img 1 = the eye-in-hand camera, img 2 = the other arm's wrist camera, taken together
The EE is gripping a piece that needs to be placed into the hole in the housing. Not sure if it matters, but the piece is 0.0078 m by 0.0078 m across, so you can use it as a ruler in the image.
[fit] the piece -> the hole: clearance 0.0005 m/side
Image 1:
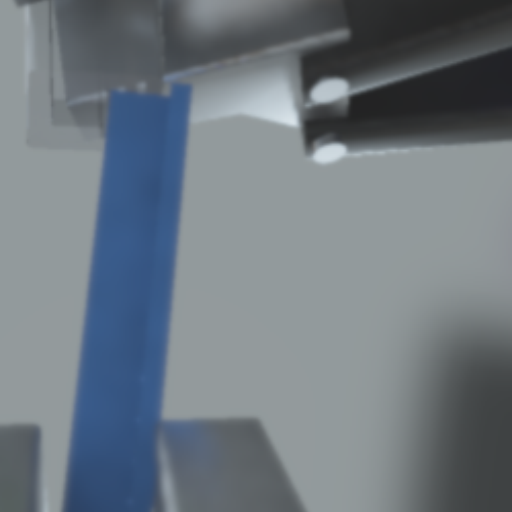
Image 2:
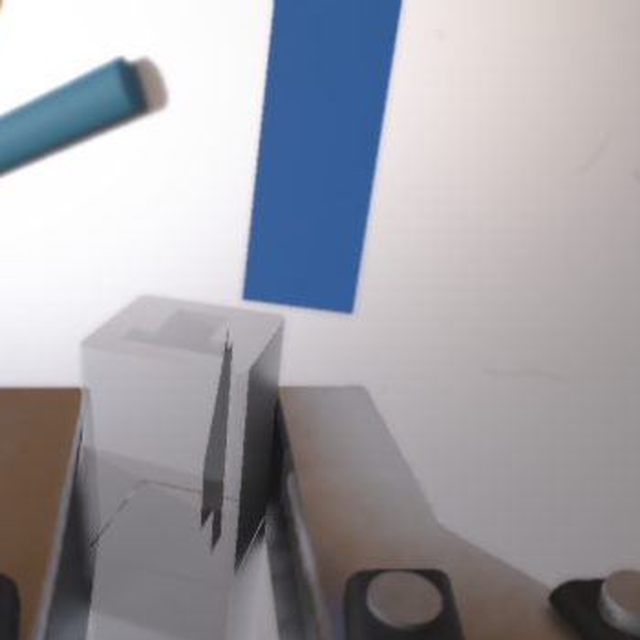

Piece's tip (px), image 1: [150, 106]
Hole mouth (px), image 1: [92, 114]
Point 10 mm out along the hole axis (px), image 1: [94, 195]
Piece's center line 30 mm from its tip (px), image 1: [120, 389]
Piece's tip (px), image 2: [301, 297]
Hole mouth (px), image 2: [187, 329]
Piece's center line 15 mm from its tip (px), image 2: [331, 76]
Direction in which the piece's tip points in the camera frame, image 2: [-0.08, 0.92, 0.37]
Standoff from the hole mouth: 0.59 cm
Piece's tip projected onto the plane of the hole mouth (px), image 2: [294, 369]
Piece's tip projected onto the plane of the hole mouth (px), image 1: [147, 54]

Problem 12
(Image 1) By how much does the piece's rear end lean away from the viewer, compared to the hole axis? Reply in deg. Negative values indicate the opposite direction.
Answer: -1

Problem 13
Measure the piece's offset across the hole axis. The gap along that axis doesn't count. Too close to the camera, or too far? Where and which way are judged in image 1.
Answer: Too close.

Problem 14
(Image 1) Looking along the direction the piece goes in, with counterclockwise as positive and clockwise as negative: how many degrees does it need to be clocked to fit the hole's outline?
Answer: -6°

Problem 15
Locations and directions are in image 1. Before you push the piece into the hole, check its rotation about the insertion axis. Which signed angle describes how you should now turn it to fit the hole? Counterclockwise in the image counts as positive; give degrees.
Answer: -6°

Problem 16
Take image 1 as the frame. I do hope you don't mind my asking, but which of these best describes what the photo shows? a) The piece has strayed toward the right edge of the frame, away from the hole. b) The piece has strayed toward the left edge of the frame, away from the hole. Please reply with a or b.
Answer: a

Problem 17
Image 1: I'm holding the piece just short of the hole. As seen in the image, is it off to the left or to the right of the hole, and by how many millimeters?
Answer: To the right, 6.1 mm

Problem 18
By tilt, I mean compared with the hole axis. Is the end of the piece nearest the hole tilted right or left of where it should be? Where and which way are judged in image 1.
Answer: right

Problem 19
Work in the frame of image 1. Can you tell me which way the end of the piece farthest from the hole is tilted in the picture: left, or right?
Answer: Left

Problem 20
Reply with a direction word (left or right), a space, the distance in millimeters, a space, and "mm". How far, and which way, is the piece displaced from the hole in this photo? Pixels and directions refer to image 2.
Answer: right 8.9 mm

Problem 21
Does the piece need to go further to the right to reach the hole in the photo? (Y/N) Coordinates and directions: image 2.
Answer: N
